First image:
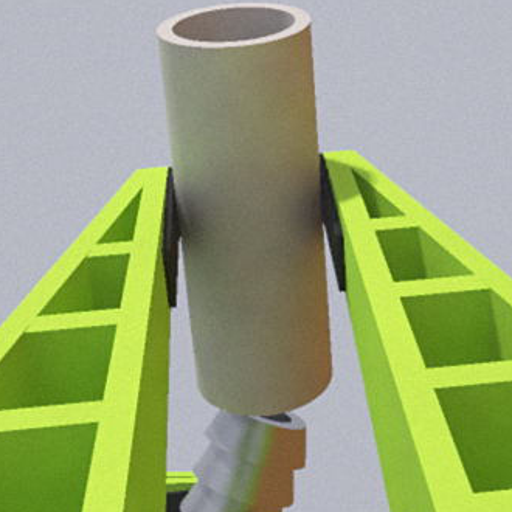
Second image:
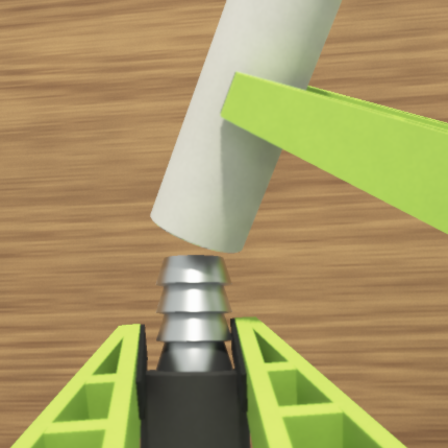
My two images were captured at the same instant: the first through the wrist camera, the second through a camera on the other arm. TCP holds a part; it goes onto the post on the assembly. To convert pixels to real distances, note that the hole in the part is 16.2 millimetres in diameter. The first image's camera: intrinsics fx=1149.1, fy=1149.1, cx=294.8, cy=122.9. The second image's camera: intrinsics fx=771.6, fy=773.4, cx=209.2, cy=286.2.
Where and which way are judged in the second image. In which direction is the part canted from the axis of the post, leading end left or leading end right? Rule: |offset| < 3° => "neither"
Left

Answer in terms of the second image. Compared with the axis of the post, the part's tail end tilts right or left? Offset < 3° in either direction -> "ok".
Right

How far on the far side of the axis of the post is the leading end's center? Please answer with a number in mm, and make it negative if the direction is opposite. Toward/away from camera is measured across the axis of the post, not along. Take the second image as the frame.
-1.9

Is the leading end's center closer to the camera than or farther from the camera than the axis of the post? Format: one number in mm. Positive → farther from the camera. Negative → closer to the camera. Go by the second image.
-1.9

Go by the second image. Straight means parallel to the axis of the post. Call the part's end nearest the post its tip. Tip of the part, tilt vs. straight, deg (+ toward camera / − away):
-23°

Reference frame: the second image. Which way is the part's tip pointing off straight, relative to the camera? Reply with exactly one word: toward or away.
away
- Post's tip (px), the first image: (266, 412)
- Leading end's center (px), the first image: (264, 376)
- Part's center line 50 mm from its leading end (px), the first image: (236, 52)
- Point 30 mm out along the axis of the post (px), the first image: (329, 219)
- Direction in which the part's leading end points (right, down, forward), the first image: [0.07, 0.93, 0.36]
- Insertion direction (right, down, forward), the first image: [-0.31, 0.95, 0.00]
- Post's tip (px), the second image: (193, 258)
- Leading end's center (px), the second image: (196, 232)
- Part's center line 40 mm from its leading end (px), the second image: (269, 39)
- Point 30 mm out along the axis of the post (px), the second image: (192, 115)
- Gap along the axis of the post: 5.1 mm
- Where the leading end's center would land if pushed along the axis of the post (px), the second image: (196, 257)
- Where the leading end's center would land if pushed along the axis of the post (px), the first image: (254, 409)

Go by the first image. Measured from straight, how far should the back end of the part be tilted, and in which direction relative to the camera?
24°, away from the camera
